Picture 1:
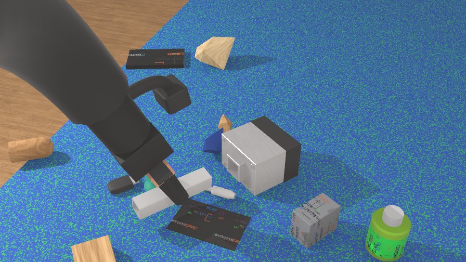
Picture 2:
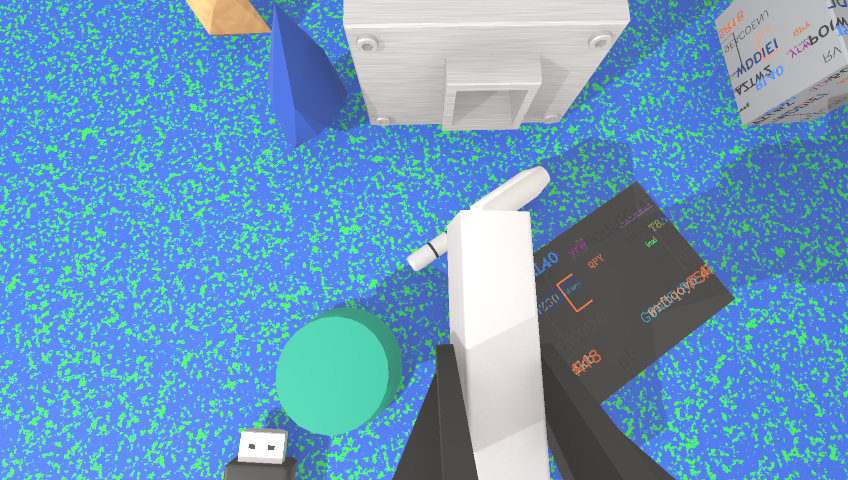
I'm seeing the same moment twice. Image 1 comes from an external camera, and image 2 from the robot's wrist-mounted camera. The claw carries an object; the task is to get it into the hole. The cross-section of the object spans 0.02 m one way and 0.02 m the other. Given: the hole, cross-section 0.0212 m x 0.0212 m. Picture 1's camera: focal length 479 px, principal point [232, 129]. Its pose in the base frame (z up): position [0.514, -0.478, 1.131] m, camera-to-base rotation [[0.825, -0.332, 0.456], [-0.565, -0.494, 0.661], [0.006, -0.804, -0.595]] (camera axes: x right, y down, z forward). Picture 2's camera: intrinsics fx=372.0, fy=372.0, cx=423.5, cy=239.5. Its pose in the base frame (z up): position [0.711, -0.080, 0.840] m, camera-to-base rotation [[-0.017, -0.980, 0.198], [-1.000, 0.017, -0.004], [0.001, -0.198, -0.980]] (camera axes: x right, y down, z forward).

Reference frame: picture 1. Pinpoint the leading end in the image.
[207, 177]
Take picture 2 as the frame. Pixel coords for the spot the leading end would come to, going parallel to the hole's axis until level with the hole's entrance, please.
[479, 107]
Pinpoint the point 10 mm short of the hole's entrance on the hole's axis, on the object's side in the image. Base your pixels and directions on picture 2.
[488, 138]
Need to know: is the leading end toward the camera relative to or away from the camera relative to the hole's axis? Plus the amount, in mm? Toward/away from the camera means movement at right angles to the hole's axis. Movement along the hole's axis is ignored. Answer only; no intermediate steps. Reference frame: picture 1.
Away, 0.6 mm
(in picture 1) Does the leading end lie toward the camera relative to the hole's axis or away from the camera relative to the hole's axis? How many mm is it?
Away, 0.6 mm
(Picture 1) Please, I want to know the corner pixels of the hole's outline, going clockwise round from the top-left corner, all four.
[228, 157], [237, 166], [237, 179], [228, 169]
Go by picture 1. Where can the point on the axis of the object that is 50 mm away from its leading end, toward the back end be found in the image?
[171, 193]
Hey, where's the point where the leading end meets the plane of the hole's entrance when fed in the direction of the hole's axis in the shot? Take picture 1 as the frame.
[232, 166]
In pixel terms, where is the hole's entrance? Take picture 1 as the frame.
[233, 168]
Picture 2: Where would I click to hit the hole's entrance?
[486, 110]
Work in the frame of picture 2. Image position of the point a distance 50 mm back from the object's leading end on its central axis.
[494, 398]
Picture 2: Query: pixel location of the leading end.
[485, 219]
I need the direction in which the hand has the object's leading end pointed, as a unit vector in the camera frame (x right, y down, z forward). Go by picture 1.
[0.83, -0.33, 0.46]
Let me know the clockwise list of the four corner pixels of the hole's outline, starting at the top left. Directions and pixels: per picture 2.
[456, 91], [528, 89], [511, 125], [451, 126]
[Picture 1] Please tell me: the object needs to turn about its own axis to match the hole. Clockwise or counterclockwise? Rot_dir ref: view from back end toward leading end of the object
Counterclockwise
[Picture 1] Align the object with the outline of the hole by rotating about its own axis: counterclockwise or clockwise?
Counterclockwise
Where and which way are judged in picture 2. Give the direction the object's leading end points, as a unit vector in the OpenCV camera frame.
[-0.02, -0.98, 0.20]
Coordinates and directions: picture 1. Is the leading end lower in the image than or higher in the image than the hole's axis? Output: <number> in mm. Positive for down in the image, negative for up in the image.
-2.8
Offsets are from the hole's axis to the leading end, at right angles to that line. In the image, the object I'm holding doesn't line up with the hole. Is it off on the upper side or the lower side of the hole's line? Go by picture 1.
upper
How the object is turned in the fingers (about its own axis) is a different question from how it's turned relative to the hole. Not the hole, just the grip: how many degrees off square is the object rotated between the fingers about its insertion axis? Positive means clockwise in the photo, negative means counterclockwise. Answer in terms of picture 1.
8°
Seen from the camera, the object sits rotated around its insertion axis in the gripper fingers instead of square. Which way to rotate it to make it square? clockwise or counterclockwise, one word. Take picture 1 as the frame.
counterclockwise
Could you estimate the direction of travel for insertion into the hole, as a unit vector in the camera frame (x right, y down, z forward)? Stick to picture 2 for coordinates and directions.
[-0.02, -0.98, 0.20]
